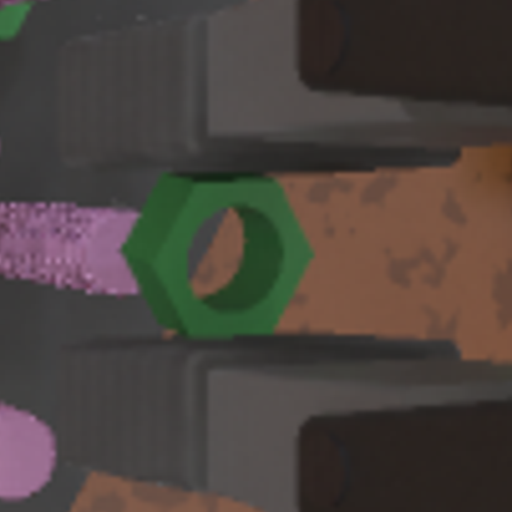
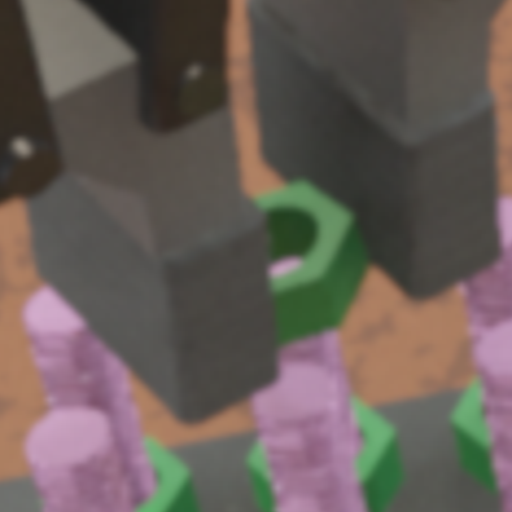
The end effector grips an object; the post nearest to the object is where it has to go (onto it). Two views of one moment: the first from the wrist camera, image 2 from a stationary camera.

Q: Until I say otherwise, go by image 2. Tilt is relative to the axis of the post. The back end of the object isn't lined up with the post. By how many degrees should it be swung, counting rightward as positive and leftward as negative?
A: +6.0°
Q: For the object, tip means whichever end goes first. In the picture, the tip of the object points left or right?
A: right
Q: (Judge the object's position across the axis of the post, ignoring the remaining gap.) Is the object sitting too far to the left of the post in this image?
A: No
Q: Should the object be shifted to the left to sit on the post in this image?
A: Yes
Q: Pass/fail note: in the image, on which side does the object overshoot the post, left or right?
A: Right
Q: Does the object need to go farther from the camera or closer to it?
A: Farther from the camera, by 0.8 mm.
